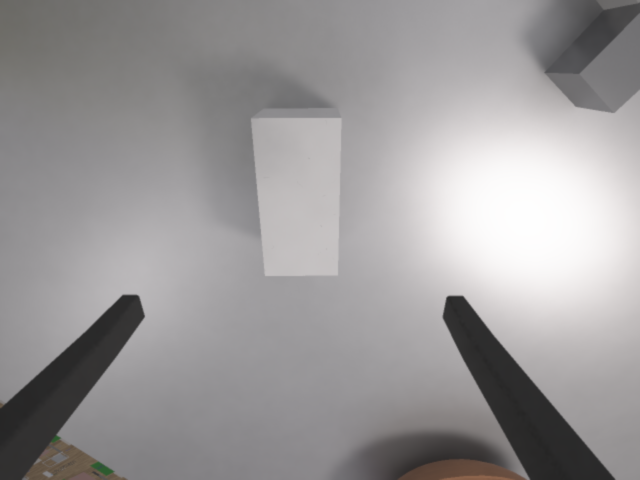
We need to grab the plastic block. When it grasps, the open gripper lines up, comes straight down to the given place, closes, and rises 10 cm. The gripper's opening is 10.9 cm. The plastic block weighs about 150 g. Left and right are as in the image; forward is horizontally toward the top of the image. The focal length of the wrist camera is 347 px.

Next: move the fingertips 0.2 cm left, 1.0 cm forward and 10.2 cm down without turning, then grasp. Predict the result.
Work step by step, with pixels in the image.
Open fingertips: (211, 189) and (390, 189)
Their height above the table: 1.4 cm
Way in: clear.
The fingers overlap it by 2.8 cm from their tips.
Width at the pads: 4.2 cm
Once gripped, the pads press on it head-on.
Weight: about 150 g
Center of mass: (301, 192), 0.1 cm horizontally from the middle of where it's gripped
The pads can hold that.
Answer: It's held firmly, and lifts cleanly.

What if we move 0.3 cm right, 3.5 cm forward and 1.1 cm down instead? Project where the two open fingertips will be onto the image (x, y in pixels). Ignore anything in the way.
(141, 203) and (458, 204)

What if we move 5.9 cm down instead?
(195, 235) and (407, 235)

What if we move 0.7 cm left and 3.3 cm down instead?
(161, 260) and (405, 261)

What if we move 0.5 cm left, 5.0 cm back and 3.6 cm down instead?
(185, 341) and (396, 341)
